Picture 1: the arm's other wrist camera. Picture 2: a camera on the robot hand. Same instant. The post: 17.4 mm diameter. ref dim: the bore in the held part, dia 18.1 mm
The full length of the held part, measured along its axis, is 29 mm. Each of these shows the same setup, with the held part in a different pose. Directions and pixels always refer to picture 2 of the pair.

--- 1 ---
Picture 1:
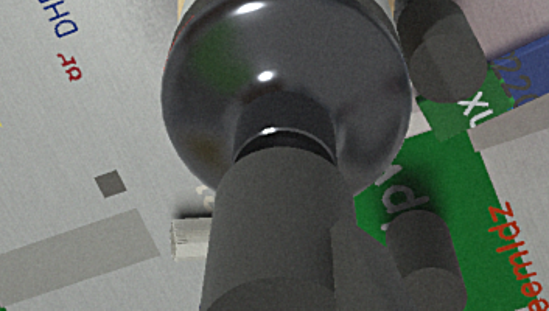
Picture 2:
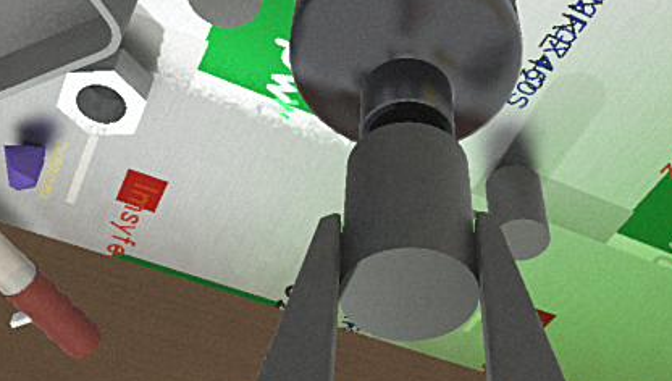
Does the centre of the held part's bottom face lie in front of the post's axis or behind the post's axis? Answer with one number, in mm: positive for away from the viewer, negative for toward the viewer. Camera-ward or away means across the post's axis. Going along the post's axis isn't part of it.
0.0
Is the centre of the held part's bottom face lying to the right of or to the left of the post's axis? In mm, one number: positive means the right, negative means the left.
0.0
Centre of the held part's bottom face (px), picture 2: [407, 168]

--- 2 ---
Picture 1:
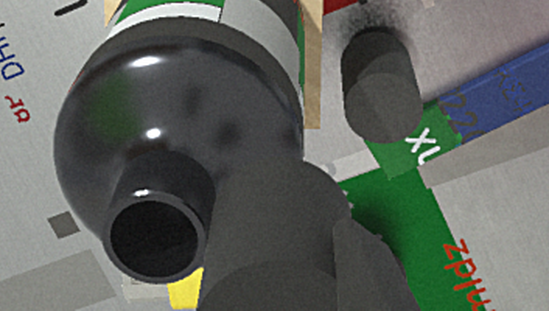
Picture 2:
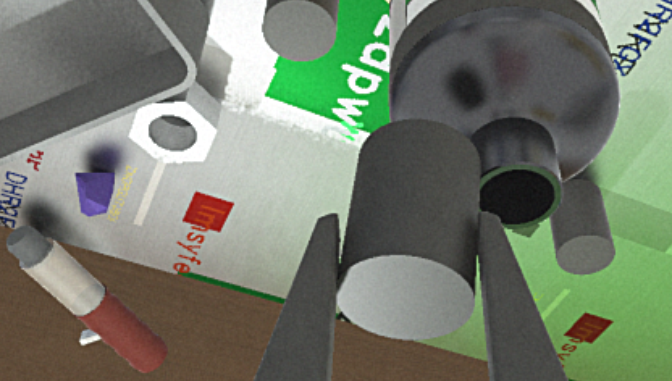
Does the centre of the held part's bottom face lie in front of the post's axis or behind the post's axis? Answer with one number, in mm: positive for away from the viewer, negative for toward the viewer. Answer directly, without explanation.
-13.4
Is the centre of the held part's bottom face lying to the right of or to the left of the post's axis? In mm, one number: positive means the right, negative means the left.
-16.7
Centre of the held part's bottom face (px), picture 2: [419, 162]

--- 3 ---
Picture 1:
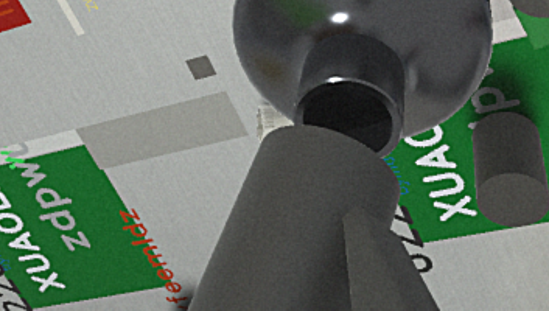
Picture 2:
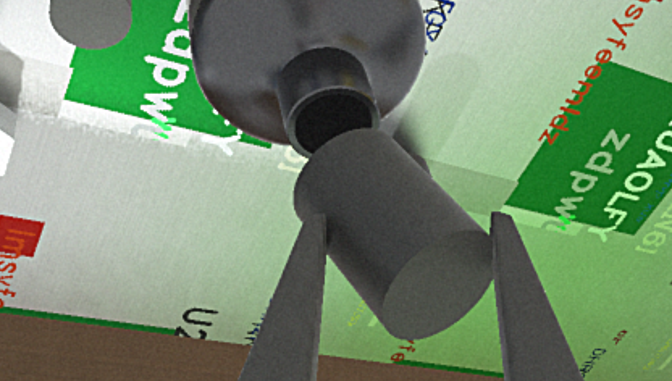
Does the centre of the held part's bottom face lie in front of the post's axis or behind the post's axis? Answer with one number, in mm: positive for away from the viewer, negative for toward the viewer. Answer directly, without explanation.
2.1
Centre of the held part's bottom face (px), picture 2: [347, 180]

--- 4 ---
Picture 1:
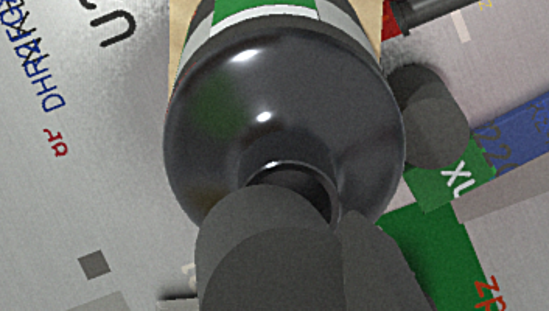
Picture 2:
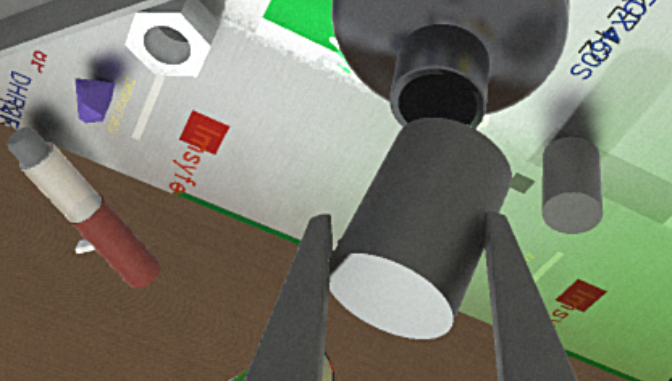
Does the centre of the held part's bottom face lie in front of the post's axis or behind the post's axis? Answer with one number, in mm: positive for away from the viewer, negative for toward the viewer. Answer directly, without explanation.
2.2
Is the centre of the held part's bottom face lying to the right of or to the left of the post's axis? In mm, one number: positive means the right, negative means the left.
4.0
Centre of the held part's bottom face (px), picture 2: [453, 161]
